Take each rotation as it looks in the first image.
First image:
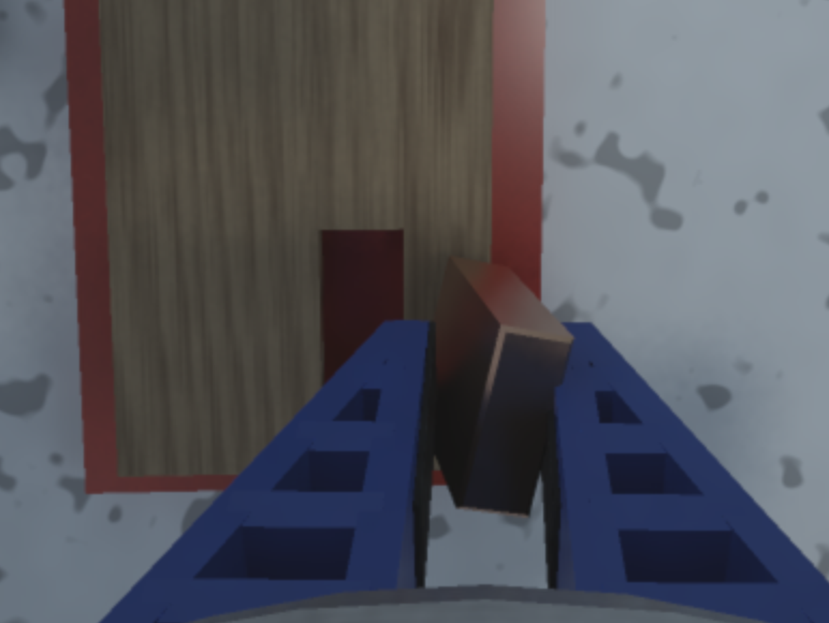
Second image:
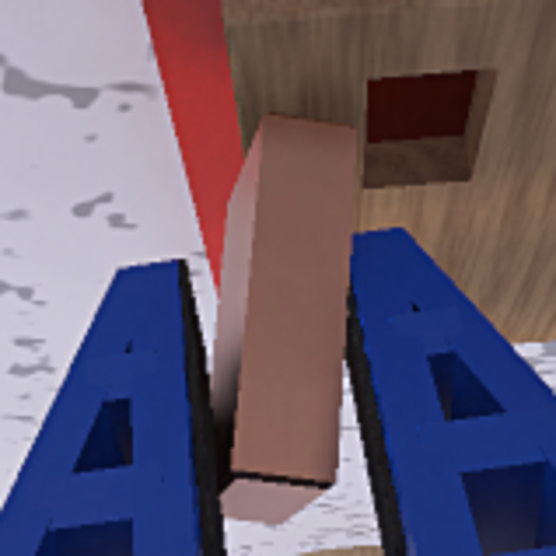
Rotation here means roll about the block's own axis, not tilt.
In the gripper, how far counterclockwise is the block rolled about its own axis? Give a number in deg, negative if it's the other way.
-13
